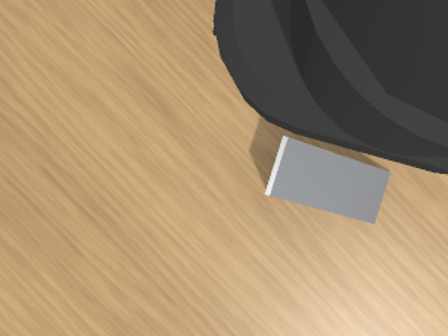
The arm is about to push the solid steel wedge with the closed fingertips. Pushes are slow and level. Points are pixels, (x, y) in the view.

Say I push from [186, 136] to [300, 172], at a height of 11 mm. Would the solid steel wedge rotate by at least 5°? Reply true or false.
false

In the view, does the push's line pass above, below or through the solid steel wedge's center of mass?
Through it
